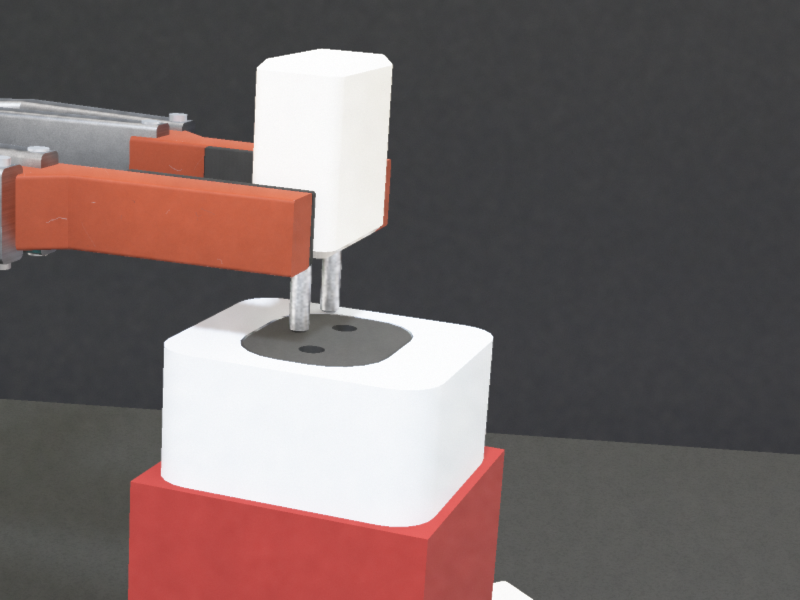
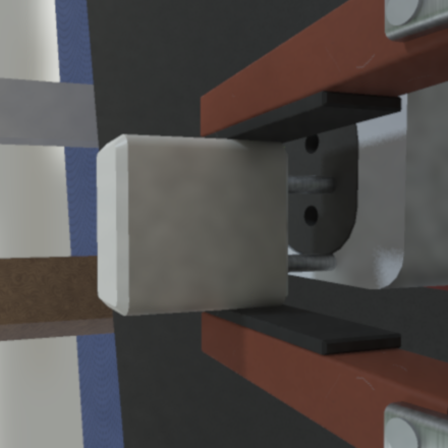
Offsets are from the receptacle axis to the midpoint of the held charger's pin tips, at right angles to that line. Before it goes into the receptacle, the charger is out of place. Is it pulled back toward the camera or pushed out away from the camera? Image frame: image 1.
Pushed out
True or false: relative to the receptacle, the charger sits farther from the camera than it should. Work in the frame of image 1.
True
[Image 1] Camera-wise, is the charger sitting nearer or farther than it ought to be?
farther
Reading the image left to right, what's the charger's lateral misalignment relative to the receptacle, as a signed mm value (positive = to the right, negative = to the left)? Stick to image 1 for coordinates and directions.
-3.3 mm
